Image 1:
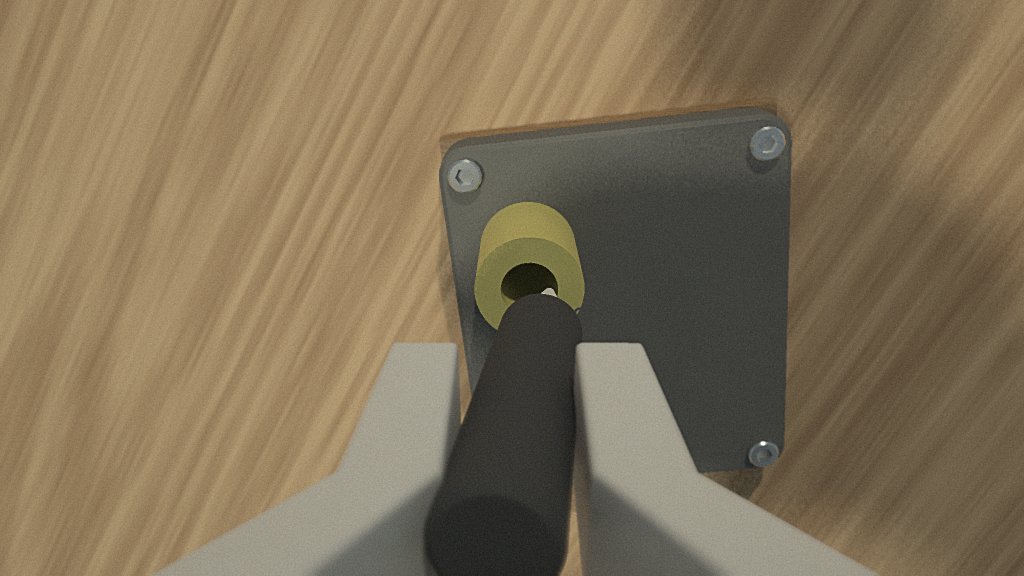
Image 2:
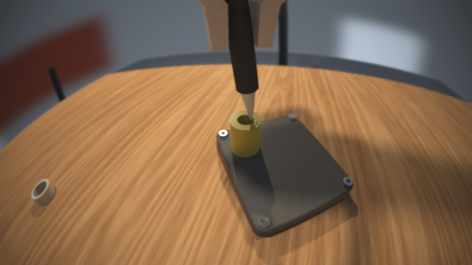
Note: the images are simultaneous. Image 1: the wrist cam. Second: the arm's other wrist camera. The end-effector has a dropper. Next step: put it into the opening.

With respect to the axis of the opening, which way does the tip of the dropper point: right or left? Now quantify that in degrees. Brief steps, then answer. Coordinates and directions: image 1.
Tip at (549, 292)
50 mm back along its center line: (521, 420)
If it were straight, that would be at (565, 451)
The difference has a component of 42.0 px left
At about 8.55 px/mm, that's 42.0 / 8.55 = 4.9 mm
Its tail end leans asin(4.9 / 50) = 6° that way, so its tip points right
So: Right, 6 degrees
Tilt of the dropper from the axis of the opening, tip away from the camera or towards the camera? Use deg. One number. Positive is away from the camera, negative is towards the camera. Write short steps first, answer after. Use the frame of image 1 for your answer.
If it were straight, the dropper would be seen about 22° from end-on
It's seen about 18° from end-on
Its tail end leans 22 - 18 = 4° towards the camera, so its tip points away from the camera
So: 4
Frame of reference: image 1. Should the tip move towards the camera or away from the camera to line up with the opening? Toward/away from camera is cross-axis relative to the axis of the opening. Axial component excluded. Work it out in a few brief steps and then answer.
Image 1: tip at (549, 292), opening at (529, 289)
Image 2: tip at (251, 118), opening at (245, 119)
Let g be the gap along the axis, d the offset away from image 1's camera, and s the offset to the right in image 1
s ≈ 3.5 mm
In image 1 it looks 0.7 mm out along the axis: 0.37 g + 0.93 d - 0.03 s = 0.7
In image 2 it looks 0.5 mm out along the axis: 0.79 g - 0.58 d + 0.21 s = 0.5
Solving: g = 0.3 mm, d = 0.8 mm
So: Towards
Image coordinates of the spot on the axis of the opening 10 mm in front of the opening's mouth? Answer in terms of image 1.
(530, 312)
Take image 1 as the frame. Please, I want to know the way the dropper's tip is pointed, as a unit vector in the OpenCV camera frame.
[0.11, -0.29, 0.95]
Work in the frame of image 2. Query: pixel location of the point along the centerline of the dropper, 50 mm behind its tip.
(240, 36)
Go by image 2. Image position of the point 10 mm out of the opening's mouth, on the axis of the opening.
(245, 106)
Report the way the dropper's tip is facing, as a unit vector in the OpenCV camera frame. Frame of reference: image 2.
[0.15, 0.77, 0.62]
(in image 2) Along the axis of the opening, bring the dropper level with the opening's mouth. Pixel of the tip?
(251, 119)
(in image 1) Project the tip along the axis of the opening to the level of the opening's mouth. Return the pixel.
(549, 292)
